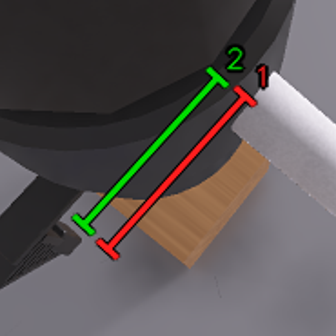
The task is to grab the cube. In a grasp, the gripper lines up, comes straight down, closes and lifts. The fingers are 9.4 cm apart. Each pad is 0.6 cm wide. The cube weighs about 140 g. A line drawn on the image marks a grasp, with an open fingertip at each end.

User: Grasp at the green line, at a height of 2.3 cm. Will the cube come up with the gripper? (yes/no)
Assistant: yes
